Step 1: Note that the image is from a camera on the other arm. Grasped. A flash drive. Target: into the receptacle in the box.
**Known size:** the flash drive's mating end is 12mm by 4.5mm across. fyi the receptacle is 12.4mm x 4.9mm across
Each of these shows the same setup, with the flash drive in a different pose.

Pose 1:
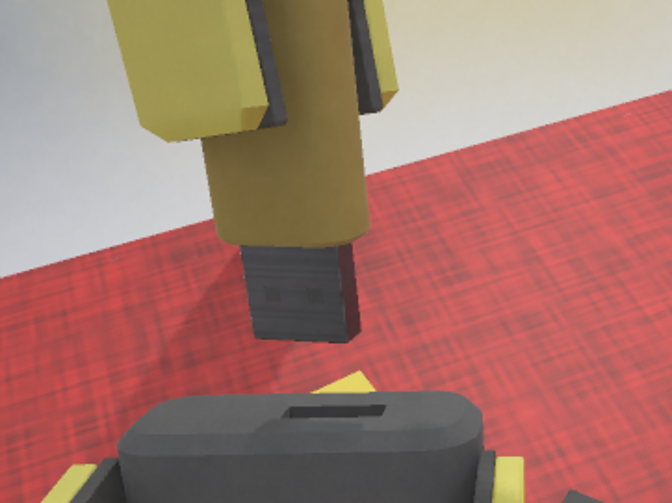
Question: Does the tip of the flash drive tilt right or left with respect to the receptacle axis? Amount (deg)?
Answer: 1.6° right

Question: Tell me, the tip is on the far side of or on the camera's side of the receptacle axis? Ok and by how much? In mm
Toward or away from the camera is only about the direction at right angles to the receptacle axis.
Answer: 0.4 mm to the camera's side

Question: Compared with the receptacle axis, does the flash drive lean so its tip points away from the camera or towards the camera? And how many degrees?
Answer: 5.4° away

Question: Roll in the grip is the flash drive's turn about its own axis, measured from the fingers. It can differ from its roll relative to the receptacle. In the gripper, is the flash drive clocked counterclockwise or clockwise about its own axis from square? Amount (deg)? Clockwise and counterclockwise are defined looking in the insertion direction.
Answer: 17.7° counterclockwise
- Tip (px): (308, 335)
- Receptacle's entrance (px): (334, 411)

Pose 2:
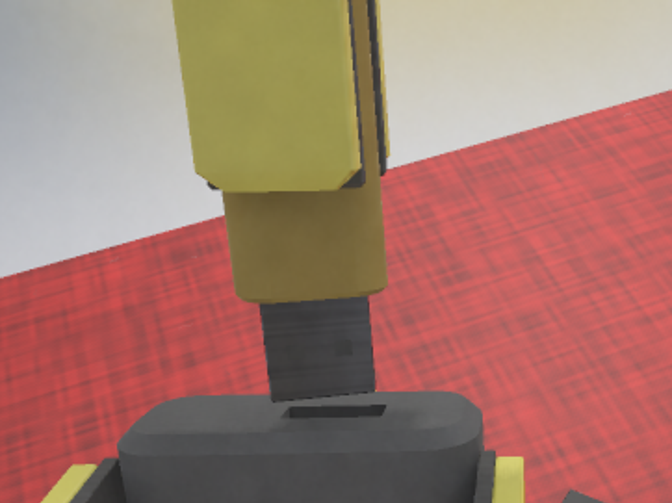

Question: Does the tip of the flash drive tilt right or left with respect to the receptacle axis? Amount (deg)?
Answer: 0.1° right

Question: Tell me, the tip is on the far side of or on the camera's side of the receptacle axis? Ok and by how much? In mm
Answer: 4.7 mm to the camera's side

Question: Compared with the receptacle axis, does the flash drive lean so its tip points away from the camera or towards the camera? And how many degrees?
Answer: 0.8° away

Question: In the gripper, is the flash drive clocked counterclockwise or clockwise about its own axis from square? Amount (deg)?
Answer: 16.2° counterclockwise
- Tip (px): (323, 392)
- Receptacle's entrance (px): (334, 411)

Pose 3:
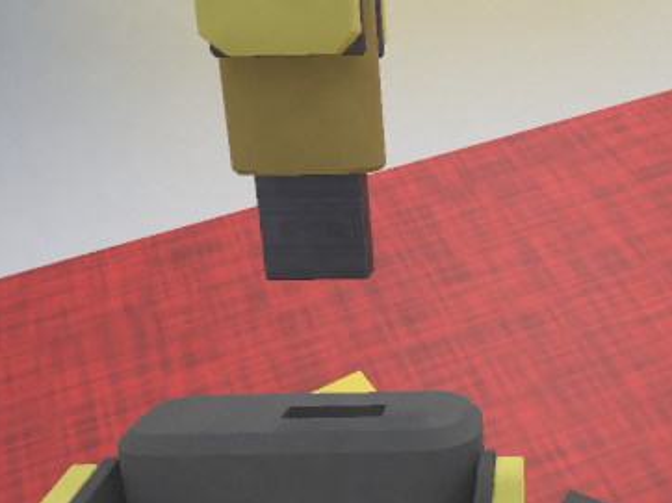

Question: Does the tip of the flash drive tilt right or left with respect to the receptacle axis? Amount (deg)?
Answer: 0.0°

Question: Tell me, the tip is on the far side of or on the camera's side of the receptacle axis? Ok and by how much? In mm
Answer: 0.0 mm

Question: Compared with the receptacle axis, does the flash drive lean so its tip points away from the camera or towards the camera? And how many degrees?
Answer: 0.0°
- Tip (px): (321, 276)
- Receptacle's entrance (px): (334, 411)

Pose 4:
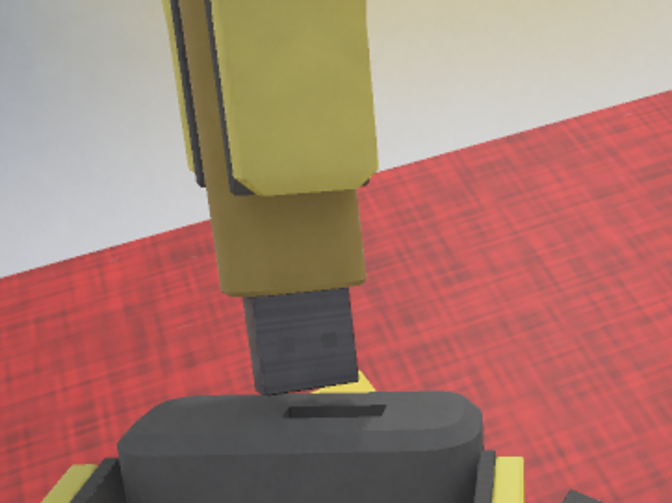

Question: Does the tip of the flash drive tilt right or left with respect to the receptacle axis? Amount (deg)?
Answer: 1.3° right

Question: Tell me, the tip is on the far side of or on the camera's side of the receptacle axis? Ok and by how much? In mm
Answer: 2.1 mm to the far side

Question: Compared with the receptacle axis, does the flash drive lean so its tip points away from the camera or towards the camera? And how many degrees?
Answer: 6.6° towards

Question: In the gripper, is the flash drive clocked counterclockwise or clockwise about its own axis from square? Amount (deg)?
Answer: 0.0°
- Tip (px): (308, 387)
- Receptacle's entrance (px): (334, 411)

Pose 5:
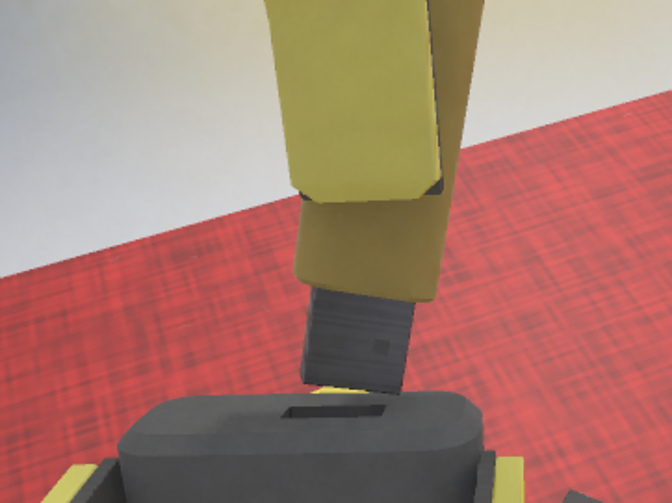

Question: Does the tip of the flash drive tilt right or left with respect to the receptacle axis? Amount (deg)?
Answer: 12.9° left

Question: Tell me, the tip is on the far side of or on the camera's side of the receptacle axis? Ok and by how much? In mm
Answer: 0.3 mm to the far side

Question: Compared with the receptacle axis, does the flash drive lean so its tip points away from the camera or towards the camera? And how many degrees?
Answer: 2.4° towards

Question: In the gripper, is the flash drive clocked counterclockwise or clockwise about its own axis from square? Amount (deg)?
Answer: 16.8° counterclockwise
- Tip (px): (350, 385)
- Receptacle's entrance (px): (334, 411)
